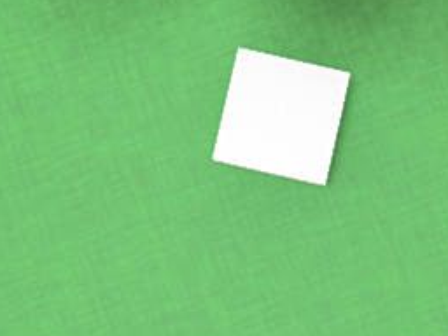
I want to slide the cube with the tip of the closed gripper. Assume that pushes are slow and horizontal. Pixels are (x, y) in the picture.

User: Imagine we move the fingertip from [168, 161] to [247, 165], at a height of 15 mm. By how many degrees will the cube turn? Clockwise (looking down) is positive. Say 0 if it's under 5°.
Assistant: -16
